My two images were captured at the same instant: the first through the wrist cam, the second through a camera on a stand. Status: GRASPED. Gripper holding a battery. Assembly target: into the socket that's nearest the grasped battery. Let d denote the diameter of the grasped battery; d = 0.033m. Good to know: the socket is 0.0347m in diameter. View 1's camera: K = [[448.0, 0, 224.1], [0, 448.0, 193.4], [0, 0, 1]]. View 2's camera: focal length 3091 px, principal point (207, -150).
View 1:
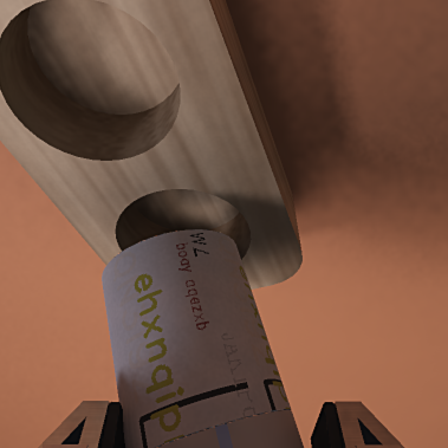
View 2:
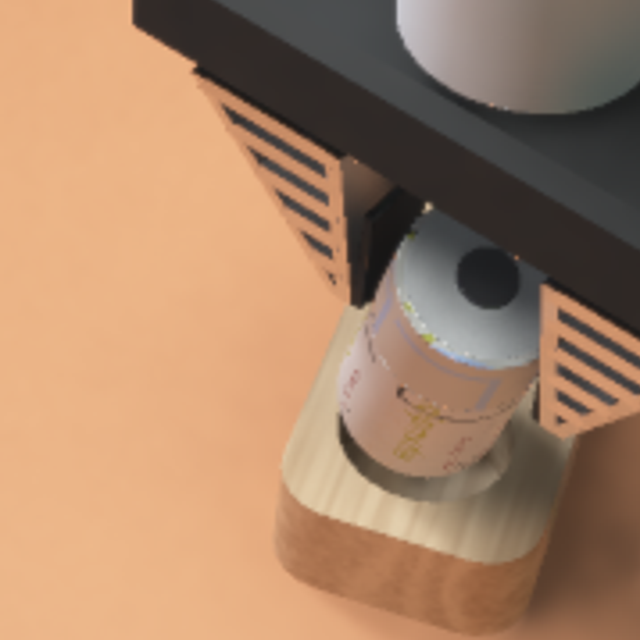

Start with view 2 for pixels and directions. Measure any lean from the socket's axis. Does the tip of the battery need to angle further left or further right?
Further right
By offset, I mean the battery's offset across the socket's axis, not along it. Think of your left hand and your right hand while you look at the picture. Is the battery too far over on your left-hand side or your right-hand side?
It's too far over on the left-hand side.
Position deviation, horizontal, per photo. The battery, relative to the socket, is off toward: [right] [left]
Left
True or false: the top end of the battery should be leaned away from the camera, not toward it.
True
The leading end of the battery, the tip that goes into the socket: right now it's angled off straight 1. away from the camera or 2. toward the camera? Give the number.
1
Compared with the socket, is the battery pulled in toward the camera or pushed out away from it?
Pushed out
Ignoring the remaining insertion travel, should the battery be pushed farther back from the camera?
No.
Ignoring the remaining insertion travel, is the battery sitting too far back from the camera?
Yes.
